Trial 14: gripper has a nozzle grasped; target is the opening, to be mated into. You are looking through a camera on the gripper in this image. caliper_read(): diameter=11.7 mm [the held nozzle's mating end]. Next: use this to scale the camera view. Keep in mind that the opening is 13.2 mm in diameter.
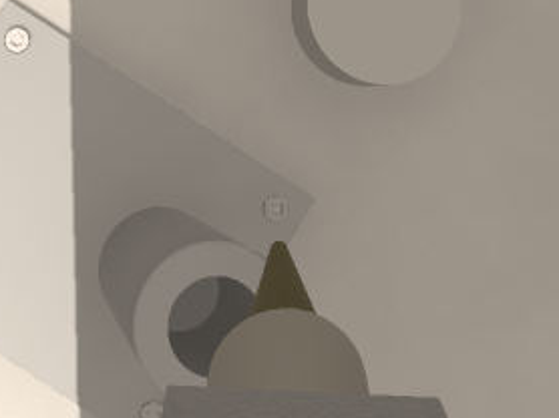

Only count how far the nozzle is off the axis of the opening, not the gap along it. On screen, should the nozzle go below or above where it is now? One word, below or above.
below

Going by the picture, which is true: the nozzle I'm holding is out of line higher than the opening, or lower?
higher

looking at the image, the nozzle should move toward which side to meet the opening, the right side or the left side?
the left side

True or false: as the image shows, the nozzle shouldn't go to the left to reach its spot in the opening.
False

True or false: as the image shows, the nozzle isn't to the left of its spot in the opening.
True

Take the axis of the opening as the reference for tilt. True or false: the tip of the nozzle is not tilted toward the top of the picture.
False

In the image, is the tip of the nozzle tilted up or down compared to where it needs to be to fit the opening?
up

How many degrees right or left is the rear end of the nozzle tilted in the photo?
8° left.

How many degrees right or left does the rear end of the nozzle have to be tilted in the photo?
8° right.
